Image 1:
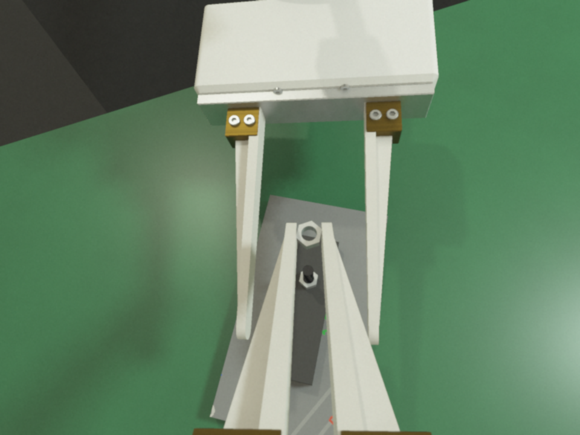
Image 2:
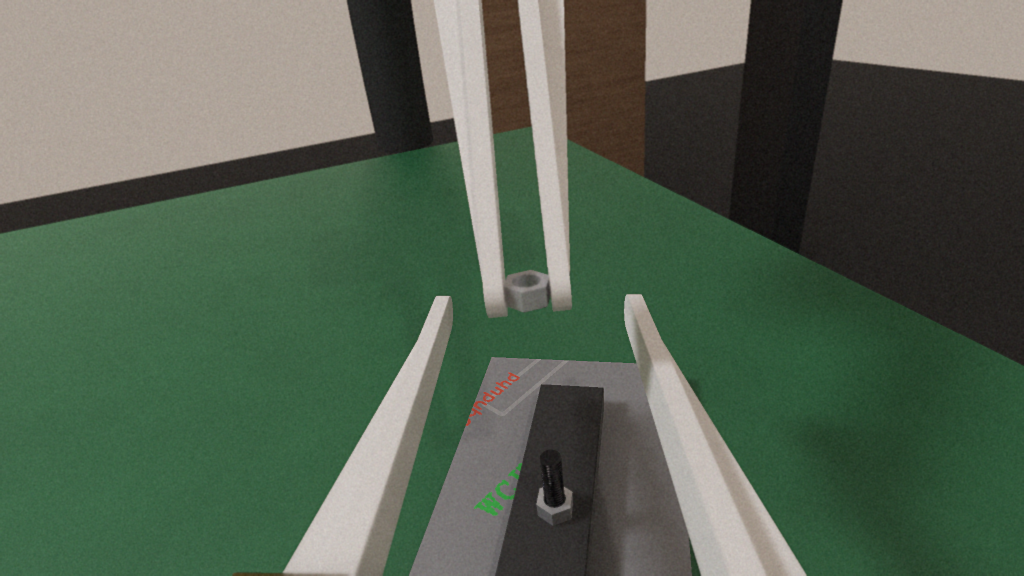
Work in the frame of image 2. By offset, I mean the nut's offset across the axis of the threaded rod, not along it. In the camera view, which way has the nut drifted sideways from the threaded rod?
To the left
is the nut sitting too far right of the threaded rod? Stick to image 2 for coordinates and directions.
no
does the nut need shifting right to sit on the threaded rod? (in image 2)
yes
